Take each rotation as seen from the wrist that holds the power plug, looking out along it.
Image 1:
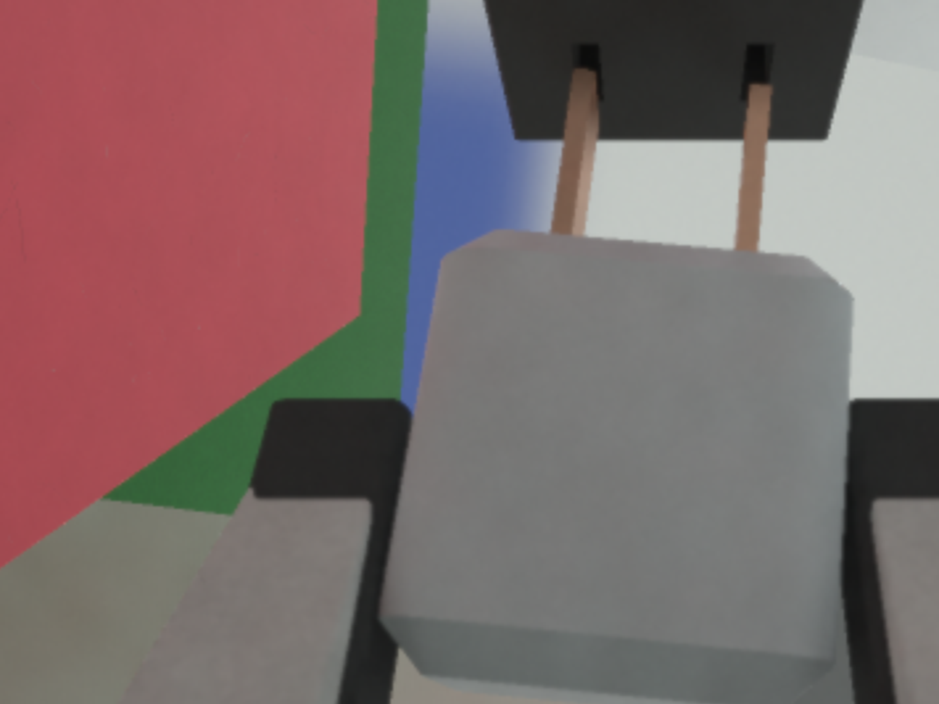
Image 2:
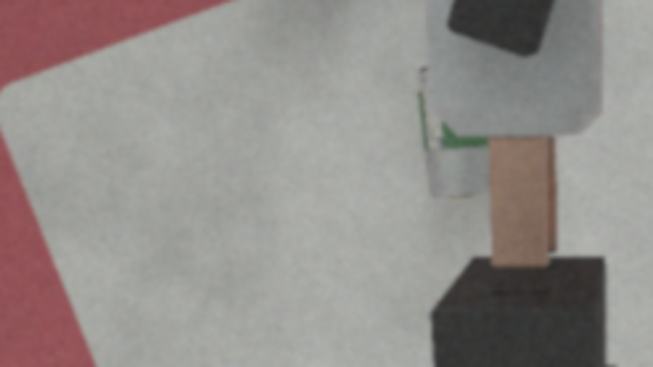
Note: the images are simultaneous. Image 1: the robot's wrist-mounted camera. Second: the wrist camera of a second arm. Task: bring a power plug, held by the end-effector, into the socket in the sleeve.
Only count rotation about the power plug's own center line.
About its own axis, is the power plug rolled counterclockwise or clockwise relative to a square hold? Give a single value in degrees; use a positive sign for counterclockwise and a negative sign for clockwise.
0
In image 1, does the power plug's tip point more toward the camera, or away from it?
away
